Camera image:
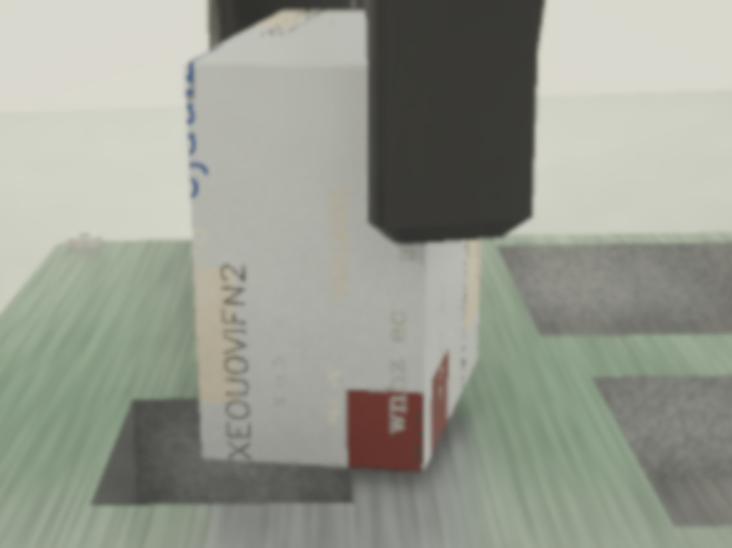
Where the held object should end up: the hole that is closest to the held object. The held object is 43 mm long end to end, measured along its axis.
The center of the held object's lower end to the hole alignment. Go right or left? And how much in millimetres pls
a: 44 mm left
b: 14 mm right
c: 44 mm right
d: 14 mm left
d

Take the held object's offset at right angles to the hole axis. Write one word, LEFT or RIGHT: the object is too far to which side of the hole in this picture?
RIGHT

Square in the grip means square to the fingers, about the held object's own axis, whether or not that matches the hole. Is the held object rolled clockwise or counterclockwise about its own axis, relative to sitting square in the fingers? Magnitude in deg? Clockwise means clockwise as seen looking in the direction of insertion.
31.2 degrees clockwise

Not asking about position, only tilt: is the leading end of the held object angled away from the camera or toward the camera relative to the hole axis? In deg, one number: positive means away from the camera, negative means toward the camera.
3.6

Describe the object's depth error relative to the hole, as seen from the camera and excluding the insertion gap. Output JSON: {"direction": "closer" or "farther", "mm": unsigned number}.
{"direction": "farther", "mm": 9}

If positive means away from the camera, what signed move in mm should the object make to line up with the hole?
-9 mm

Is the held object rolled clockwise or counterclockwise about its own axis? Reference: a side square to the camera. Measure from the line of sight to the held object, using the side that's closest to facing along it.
Clockwise

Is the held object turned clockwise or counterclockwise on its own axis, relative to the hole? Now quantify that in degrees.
12.0 degrees clockwise

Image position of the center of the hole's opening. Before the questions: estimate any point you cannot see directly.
(232, 445)

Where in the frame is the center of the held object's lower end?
(349, 407)

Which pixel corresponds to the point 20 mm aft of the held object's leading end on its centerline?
(348, 241)

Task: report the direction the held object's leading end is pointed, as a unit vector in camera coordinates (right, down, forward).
[0.02, 0.89, 0.45]

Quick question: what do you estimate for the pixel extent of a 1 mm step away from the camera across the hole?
2.3

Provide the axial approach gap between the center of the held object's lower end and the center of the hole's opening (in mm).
2

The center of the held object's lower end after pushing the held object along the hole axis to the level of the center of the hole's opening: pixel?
(350, 423)
